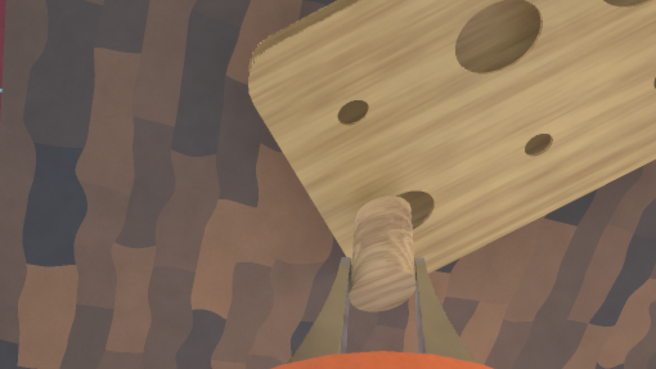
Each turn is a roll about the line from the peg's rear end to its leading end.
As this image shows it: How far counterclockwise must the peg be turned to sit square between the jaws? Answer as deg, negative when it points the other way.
-24
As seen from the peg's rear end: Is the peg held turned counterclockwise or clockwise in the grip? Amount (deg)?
Counterclockwise, 24 degrees
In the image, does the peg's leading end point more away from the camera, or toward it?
Away
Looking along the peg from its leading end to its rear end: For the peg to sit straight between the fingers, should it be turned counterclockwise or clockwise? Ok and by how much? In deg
Counterclockwise, 24 degrees
